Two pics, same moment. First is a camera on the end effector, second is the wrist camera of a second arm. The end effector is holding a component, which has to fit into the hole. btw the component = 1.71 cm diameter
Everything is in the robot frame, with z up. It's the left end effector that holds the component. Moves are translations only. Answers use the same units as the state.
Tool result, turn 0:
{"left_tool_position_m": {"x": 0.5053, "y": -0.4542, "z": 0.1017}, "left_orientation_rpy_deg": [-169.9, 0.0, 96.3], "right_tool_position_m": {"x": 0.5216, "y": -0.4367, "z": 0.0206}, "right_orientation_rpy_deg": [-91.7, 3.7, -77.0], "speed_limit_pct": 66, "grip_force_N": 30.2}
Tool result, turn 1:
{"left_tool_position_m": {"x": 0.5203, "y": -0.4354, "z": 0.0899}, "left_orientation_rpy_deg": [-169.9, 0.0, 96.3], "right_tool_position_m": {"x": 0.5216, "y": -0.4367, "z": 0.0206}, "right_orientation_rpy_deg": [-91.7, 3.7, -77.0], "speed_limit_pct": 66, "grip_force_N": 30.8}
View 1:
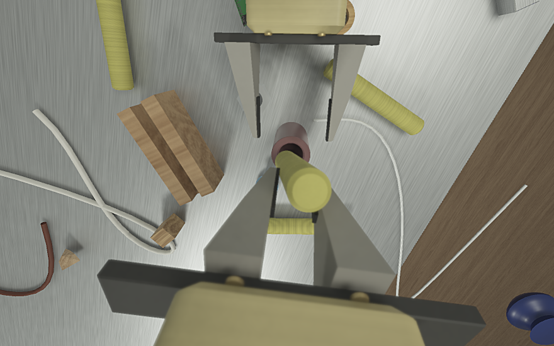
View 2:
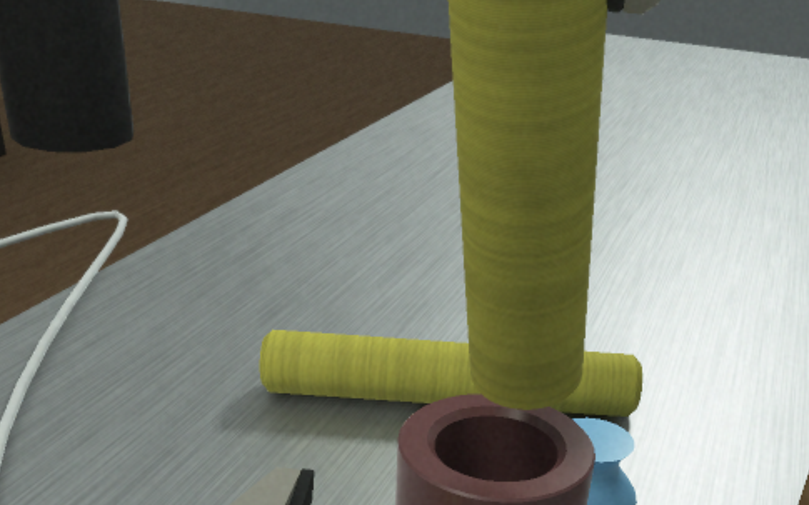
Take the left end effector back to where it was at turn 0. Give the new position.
{"x": 0.5053, "y": -0.4542, "z": 0.1017}
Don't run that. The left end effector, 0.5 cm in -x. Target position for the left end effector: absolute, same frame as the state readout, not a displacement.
{"x": 0.5153, "y": -0.4354, "z": 0.0899}
